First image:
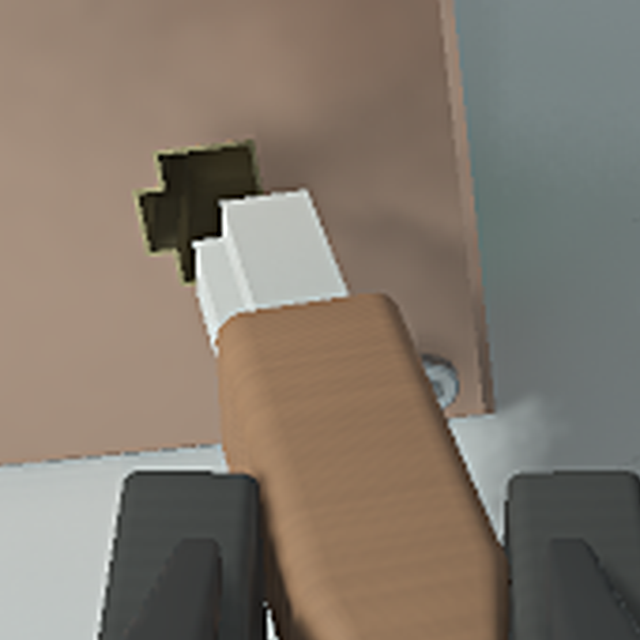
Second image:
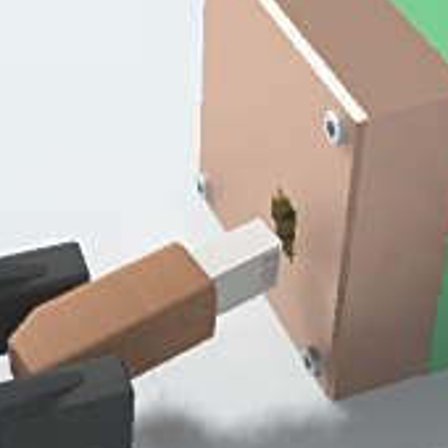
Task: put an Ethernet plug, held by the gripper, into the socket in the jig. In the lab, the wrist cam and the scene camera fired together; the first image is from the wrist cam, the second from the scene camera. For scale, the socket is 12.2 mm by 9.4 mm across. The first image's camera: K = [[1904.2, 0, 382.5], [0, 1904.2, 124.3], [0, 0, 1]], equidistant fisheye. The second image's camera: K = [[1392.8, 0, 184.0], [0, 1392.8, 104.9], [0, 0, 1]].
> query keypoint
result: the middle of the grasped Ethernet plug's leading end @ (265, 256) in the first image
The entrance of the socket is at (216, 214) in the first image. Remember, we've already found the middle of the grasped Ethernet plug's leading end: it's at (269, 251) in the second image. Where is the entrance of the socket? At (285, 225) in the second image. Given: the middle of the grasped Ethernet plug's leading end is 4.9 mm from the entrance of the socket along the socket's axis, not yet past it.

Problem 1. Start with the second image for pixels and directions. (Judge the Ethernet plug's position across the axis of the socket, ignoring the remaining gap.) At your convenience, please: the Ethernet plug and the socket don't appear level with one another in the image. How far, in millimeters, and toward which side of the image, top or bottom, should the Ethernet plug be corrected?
Toward the top, 3.6 mm
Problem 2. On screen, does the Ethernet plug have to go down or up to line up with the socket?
Up
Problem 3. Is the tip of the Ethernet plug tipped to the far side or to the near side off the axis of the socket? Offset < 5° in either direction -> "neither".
far side
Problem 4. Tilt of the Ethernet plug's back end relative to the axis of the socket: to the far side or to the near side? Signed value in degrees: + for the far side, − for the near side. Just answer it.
-6.1
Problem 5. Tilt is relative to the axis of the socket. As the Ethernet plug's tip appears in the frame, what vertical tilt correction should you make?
Tip tilted down
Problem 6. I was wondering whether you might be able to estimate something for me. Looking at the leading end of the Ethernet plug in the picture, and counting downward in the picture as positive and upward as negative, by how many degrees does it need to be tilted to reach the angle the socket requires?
+10.3°
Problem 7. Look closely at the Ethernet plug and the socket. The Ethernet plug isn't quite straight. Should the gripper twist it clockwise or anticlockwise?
anticlockwise
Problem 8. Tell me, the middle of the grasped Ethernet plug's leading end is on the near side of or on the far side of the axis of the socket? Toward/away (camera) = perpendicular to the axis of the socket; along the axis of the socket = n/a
near side
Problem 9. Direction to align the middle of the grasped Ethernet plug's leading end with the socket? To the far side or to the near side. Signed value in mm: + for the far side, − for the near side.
1.8
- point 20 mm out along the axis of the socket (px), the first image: (207, 371)
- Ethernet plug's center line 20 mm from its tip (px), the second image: (170, 301)
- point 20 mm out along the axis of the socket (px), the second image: (178, 254)
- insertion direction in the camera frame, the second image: [0.93, -0.22, 0.30]
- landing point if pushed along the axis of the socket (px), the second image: (295, 244)
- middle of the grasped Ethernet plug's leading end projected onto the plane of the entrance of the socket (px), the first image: (266, 220)
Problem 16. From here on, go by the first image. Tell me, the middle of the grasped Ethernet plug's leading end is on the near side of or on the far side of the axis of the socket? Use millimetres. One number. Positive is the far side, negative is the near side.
0.4
